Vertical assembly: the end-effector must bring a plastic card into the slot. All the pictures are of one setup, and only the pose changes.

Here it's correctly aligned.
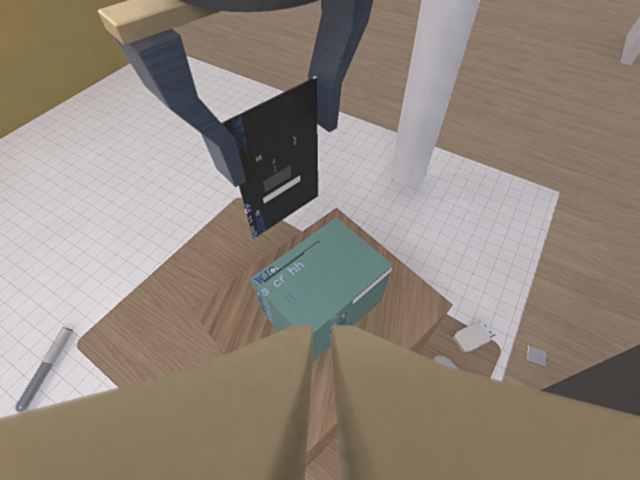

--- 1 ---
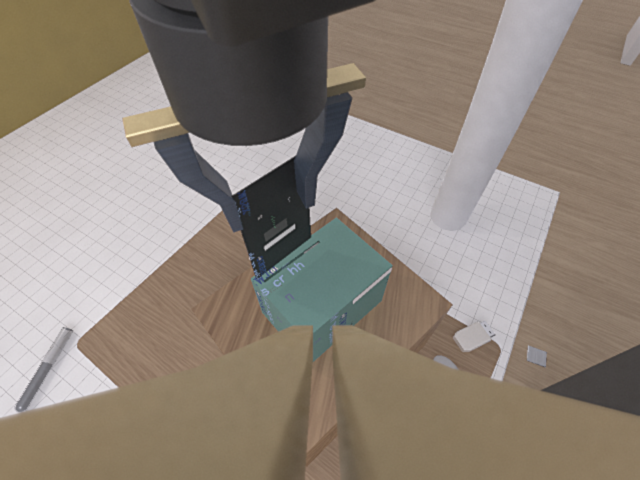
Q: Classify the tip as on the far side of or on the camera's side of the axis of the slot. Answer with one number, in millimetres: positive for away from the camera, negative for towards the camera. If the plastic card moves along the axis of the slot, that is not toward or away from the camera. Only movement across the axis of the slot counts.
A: -3
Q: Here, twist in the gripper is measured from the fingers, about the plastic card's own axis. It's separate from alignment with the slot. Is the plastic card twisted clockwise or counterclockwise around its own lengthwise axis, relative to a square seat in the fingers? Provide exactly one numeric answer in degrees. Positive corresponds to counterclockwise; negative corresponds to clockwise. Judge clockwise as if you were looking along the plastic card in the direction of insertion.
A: 21
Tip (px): x=284, y=257

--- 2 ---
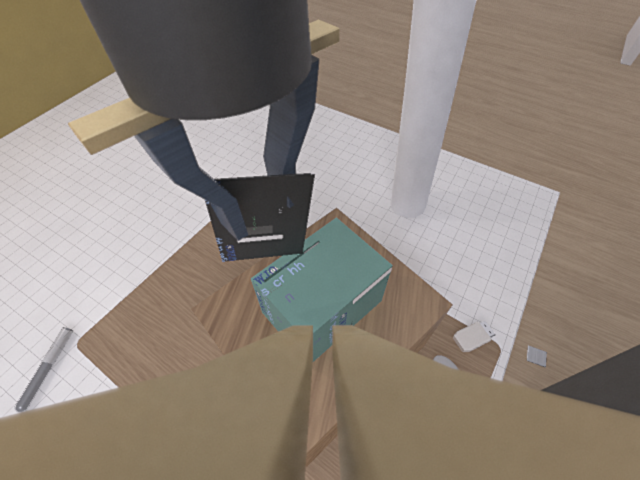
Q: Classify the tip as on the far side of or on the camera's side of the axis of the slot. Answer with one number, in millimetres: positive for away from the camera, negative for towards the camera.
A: -13
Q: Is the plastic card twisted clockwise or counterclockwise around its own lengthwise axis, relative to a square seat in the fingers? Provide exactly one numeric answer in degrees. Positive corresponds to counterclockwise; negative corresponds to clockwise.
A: -32
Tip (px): x=263, y=257

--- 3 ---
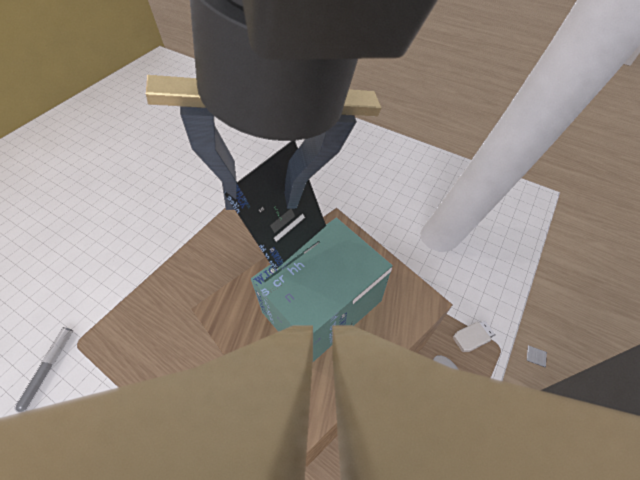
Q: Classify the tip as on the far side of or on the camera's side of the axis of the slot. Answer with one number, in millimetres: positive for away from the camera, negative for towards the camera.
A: 6
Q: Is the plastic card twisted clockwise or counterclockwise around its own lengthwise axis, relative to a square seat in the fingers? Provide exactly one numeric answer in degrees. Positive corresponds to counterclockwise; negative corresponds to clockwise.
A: 28
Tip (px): x=301, y=247

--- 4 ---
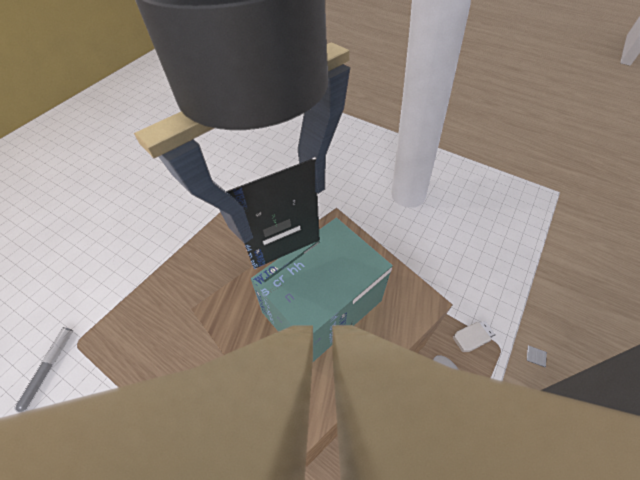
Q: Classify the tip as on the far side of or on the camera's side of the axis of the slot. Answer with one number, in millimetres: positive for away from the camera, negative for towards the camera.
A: -1
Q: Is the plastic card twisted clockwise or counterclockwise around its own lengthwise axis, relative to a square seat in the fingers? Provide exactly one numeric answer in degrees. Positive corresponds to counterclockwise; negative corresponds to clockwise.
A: -15
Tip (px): x=287, y=254

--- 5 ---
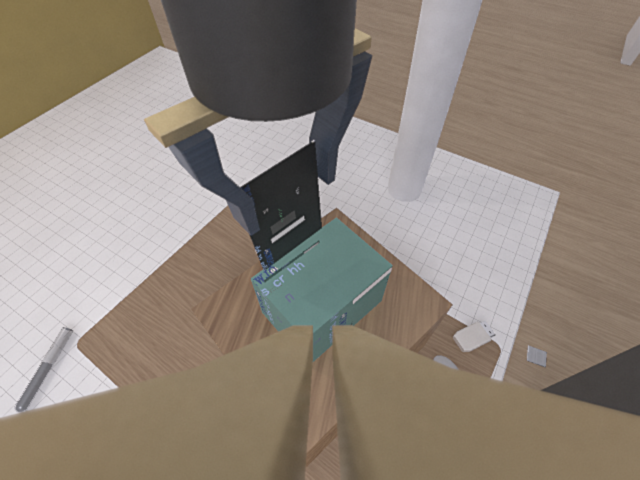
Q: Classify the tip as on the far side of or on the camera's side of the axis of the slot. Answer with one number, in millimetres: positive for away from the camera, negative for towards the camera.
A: -3
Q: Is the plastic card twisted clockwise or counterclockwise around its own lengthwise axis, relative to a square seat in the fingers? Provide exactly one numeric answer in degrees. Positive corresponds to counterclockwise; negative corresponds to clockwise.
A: -1
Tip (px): x=293, y=248

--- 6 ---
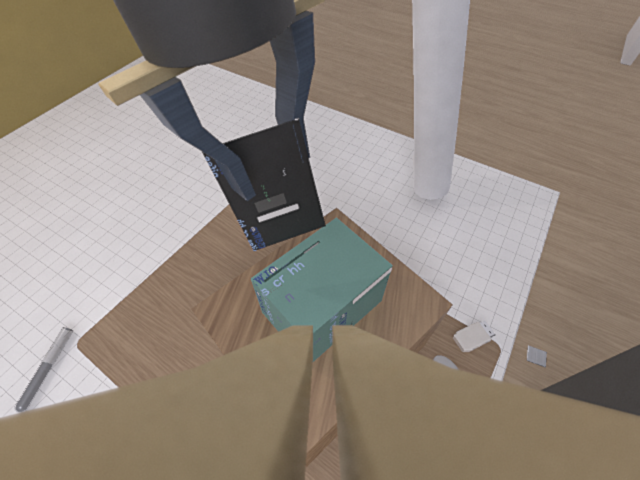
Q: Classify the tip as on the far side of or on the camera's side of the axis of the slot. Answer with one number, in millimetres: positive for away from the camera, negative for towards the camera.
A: -1
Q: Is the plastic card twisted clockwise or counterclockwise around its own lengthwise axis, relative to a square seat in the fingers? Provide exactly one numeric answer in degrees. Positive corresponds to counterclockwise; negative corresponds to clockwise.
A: -24
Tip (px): x=290, y=238

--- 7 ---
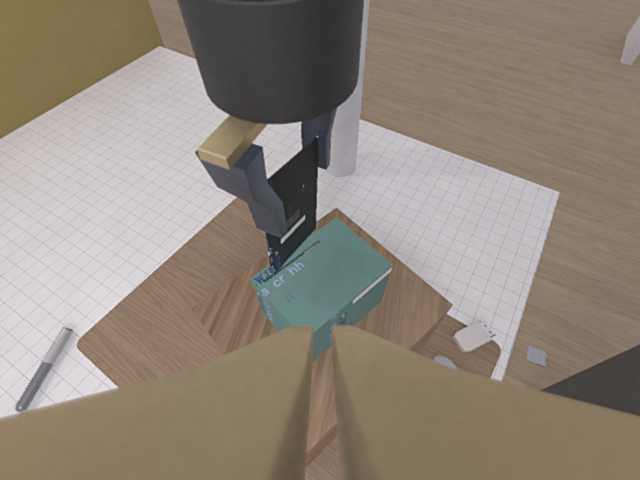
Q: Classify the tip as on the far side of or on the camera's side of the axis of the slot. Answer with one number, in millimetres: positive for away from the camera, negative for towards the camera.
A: -2
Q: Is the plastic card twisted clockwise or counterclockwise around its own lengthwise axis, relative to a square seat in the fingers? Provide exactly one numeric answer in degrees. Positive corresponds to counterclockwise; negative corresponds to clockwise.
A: -9
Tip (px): x=295, y=251
